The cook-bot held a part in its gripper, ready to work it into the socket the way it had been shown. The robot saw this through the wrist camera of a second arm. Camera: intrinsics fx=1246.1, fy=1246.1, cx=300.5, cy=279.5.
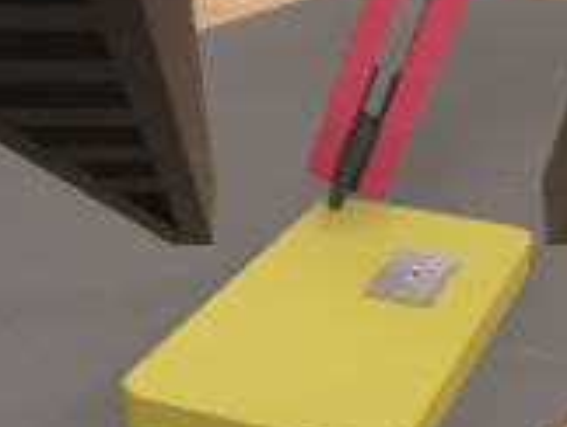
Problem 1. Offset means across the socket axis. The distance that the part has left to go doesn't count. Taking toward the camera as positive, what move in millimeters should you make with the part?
25.4 mm
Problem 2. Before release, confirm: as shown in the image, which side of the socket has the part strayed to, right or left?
Left
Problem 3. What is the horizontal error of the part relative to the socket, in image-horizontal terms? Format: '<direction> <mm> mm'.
left 19.8 mm
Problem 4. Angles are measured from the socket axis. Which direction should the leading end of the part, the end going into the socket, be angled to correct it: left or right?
right
